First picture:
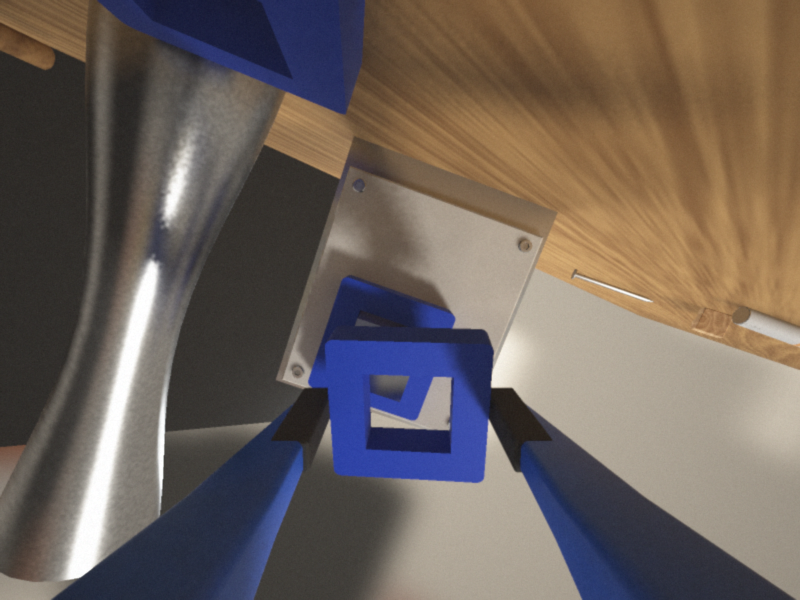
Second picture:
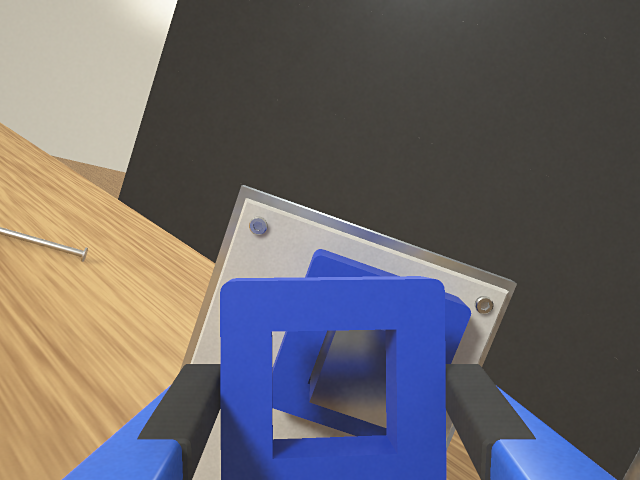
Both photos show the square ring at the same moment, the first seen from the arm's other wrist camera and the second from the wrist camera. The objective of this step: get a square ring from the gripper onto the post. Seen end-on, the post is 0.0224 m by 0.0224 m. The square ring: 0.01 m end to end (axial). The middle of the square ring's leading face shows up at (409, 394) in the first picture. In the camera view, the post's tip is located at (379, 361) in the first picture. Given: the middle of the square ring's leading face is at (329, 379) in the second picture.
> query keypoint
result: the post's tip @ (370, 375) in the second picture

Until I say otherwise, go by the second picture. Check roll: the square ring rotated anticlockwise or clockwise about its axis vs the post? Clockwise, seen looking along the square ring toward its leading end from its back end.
Anticlockwise
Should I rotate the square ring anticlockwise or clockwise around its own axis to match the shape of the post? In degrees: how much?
Clockwise, 20°
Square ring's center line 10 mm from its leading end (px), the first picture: (407, 415)
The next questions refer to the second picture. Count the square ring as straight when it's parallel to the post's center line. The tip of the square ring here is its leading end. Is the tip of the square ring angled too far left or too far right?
Too far left
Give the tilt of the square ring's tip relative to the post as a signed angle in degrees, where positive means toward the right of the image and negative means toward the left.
-6°
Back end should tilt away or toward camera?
away
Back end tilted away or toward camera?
toward
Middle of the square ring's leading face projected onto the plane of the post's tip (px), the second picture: (328, 353)
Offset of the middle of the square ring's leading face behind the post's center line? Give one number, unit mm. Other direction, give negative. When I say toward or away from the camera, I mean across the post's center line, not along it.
-6.6
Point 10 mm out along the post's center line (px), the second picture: (374, 393)
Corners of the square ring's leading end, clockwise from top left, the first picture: (333, 324), (488, 328), (479, 457), (342, 450)
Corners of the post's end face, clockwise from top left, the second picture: (341, 316), (431, 347), (397, 431), (309, 402)
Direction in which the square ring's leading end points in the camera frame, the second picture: [-0.08, 0.01, 1.00]
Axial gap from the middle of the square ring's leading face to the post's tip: 14.9 mm
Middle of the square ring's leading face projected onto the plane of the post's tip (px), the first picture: (408, 376)
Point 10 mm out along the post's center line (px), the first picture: (377, 371)
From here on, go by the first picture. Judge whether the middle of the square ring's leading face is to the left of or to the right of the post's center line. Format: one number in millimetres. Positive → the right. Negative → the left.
10.0
